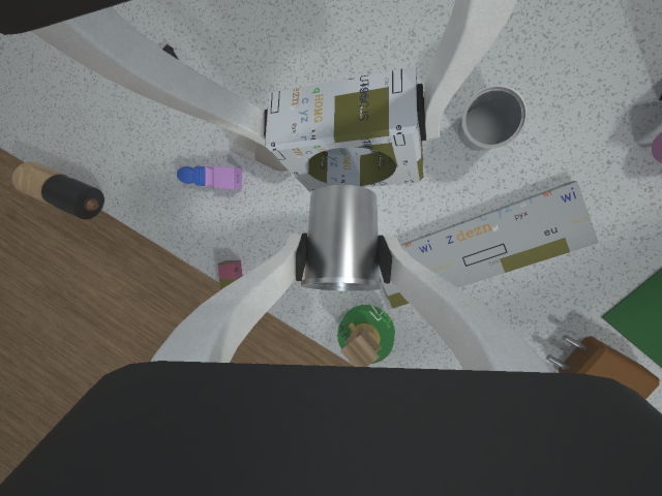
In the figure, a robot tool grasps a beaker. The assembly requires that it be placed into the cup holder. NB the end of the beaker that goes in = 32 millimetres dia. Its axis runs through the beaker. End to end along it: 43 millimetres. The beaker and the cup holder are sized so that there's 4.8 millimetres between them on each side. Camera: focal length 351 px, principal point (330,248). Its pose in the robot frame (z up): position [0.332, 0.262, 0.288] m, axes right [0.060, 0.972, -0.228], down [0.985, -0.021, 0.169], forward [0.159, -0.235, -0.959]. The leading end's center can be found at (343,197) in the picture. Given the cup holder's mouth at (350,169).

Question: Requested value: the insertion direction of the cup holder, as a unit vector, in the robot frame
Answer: [-0.93, 0.00, -0.37]

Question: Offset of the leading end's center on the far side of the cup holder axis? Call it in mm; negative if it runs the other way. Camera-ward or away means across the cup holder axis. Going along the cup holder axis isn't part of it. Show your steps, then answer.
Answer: Leading end at (343,197), cup holder at (350,169)
Gap along the axis ≈ 10.4 mm
Pushed straight in, it lands at (344,177)
Its miss has a component of 8.3 px away from the camera
Scale that way ≈ 0.88 px/mm
Offset = 8.3 / 0.88 = 9.4 mm
Answer: 9.4

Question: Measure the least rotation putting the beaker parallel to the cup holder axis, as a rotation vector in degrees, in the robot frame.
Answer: [0, 0, 0]

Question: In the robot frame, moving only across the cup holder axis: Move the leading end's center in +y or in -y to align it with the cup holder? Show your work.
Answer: Move right ≈ 3.0 mm, along [0.07, 0.98, -0.18]
Move away from the camera ≈ -9.4 mm, along [0.37, -0.20, -0.91]
y: 3.0 × 0.98 + -9.4 × -0.2 = 4.8 mm
Answer: +y
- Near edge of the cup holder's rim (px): (351,147)
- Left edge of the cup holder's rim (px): (306,168)
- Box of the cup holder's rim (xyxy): [305, 147, 396, 186]
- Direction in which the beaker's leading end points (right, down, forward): [0.03, -0.98, 0.21]
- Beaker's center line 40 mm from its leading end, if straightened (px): (341,279)
